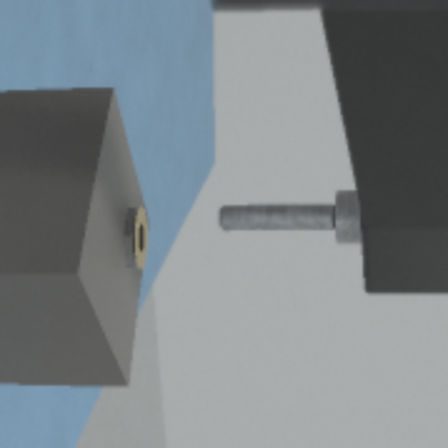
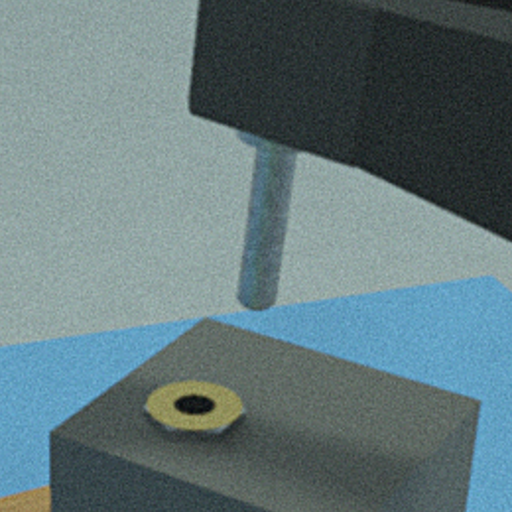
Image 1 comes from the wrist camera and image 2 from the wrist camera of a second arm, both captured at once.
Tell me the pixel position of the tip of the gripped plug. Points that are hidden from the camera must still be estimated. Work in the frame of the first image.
[220, 218]

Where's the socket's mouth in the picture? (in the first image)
[141, 238]

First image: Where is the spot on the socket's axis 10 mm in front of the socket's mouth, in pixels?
[202, 238]

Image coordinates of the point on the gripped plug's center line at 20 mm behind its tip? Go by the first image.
[350, 216]

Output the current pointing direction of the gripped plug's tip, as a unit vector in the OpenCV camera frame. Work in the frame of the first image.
[-1.00, 0.00, 0.00]

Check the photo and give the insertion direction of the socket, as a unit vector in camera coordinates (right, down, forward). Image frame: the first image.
[-1.00, -0.01, -0.07]

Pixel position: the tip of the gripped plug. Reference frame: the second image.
[255, 304]

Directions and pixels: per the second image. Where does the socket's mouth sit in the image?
[194, 405]

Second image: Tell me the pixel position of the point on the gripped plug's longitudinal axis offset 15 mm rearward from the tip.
[274, 165]

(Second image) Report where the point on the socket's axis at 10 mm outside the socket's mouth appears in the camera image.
[197, 321]

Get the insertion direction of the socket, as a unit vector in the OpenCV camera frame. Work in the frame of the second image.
[-0.01, 0.86, 0.52]

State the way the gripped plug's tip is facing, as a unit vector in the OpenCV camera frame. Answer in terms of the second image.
[-0.08, 0.84, 0.53]

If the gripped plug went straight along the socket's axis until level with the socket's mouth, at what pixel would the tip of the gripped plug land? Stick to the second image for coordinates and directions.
[248, 420]

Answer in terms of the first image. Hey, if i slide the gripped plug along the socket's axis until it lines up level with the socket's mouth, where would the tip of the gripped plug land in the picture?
[134, 217]

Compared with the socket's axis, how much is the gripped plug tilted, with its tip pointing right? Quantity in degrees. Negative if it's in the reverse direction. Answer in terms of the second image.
-4

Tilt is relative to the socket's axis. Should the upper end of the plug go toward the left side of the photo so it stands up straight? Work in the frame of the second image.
Yes

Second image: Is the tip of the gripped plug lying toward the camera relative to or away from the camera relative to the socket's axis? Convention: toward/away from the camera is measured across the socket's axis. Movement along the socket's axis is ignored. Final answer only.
toward

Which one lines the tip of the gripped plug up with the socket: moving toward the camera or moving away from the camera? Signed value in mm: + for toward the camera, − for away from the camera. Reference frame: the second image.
-3

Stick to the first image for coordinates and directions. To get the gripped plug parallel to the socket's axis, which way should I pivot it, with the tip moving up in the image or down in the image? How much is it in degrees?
up, 1°
